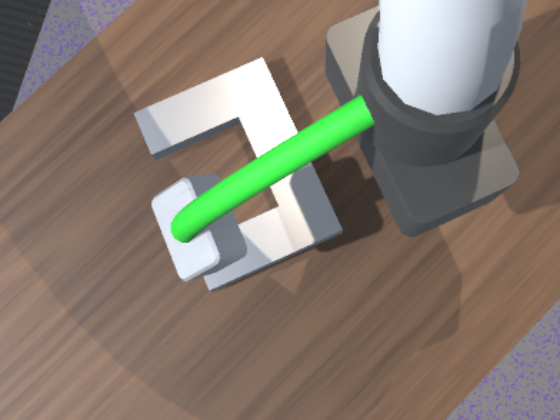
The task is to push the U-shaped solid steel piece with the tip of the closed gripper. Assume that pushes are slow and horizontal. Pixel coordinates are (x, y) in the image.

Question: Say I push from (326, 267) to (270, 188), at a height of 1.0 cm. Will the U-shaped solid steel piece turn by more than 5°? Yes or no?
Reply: No
